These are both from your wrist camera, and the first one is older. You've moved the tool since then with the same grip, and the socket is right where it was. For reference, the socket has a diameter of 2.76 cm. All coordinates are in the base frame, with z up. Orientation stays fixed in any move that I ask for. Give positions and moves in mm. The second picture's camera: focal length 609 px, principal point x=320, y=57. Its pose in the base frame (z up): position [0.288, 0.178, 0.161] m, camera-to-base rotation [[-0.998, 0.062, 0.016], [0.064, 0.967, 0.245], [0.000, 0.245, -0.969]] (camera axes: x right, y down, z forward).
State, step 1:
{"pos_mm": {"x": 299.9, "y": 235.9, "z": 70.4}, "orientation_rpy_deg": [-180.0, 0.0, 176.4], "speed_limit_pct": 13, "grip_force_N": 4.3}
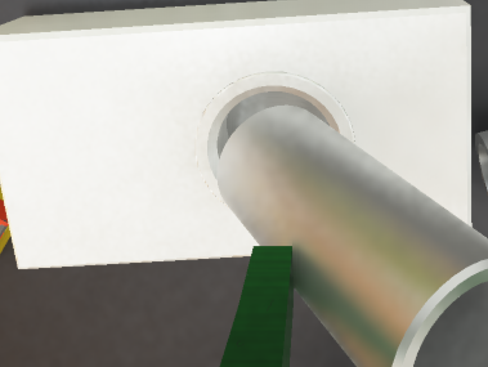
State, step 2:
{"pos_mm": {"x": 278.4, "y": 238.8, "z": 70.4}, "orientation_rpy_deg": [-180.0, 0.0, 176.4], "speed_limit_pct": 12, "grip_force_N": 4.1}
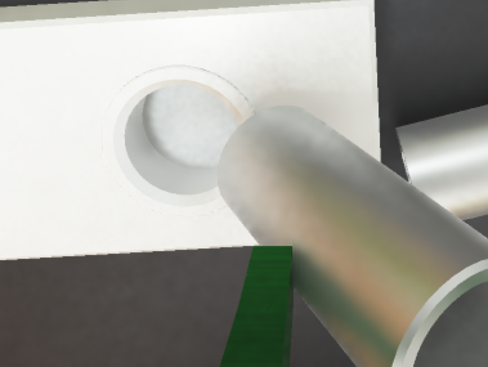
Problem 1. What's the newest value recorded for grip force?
4.1 N
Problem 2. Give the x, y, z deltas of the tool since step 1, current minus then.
{"x": -21.5, "y": 2.9, "z": 0.0}
